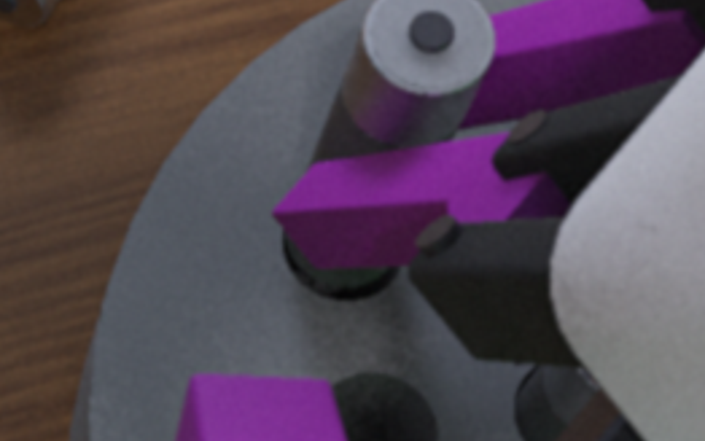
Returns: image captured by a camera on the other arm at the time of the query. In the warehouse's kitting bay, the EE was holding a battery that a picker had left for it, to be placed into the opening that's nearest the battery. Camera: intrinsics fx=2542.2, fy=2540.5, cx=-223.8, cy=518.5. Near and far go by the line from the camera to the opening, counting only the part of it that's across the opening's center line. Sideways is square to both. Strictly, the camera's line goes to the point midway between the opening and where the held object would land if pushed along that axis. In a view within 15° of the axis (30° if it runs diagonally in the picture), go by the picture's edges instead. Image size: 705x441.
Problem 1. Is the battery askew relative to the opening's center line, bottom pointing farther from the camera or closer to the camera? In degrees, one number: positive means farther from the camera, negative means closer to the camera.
-2
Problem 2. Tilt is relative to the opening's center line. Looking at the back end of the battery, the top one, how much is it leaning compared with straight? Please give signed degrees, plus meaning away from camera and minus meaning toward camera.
+2°
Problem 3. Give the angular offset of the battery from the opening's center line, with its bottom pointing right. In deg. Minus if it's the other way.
1
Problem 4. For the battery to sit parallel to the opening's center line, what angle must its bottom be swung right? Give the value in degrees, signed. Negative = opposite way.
-1
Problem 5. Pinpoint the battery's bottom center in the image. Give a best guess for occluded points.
[341, 237]
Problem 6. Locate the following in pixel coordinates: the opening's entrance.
[343, 244]
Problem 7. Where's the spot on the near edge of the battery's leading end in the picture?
[318, 282]
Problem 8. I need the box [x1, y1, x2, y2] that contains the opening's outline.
[281, 188, 404, 301]
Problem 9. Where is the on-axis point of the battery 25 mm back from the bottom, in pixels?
[382, 144]
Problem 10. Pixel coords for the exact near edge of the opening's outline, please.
[318, 295]
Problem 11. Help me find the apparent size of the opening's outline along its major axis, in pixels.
124
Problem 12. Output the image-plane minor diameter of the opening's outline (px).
111
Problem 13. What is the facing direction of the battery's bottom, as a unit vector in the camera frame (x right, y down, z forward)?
[0.02, 0.34, 0.94]
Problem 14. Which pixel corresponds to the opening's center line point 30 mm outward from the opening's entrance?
[395, 141]
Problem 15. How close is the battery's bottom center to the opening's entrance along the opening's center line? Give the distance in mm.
2 mm
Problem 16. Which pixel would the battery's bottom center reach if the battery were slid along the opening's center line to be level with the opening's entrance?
[338, 243]
